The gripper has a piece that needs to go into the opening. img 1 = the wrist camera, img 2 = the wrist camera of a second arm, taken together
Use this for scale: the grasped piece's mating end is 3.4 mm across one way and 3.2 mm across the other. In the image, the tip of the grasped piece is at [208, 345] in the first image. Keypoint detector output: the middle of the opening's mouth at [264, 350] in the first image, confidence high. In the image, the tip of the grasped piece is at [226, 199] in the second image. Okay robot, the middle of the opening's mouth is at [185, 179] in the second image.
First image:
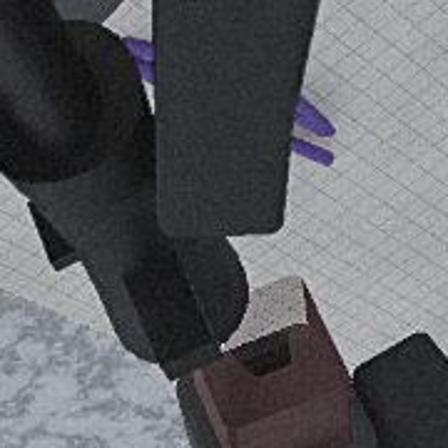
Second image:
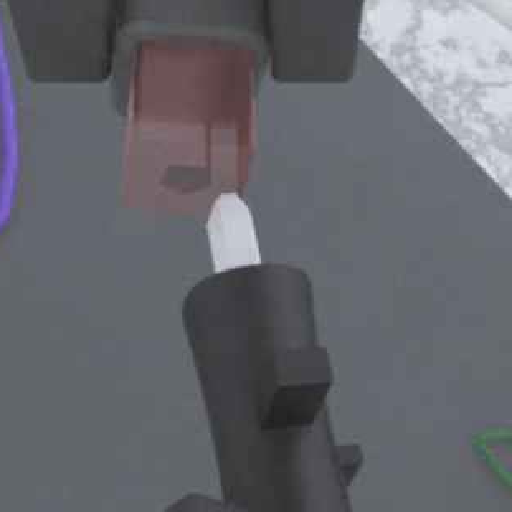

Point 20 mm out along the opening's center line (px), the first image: [238, 187]
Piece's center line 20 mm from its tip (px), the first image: [121, 204]
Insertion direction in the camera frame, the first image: [0.12, 0.56, 0.82]
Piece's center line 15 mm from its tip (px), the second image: [264, 391]
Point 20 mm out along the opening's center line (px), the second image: [179, 451]
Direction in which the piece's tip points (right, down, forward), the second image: [-0.18, -0.74, 0.65]
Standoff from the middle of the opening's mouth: 0.3 mm
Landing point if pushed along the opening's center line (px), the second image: [226, 196]
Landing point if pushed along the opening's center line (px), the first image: [209, 347]
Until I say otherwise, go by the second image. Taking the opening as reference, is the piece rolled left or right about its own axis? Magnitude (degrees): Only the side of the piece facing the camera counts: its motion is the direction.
0°
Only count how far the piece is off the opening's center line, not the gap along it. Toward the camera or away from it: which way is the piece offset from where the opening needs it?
Away
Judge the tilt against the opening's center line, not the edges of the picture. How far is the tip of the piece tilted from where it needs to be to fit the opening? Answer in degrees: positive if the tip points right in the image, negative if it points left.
-9°
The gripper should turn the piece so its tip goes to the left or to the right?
So the tip goes to the right.
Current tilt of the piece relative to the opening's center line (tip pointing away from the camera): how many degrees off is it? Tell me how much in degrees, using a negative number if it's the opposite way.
-1
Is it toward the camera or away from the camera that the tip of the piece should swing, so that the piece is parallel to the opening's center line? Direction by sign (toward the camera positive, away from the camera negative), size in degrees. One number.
-1
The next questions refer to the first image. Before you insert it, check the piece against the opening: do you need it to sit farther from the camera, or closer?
Closer
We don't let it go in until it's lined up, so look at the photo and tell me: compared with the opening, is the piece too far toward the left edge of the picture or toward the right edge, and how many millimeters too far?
Toward the left edge, 3.6 mm
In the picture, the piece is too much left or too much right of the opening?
Too much left
